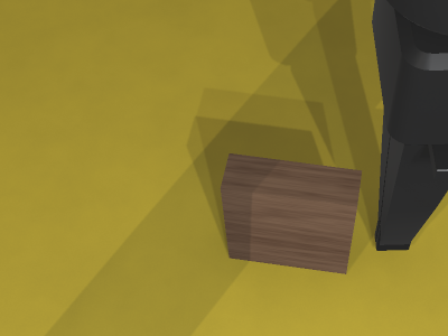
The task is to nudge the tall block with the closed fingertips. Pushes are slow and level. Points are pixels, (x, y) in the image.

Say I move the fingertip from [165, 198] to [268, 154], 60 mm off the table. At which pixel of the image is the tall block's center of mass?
[291, 217]

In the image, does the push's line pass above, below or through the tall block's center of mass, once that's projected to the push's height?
Above it

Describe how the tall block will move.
It slides, and turns clockwise by about 25° (seen from above).
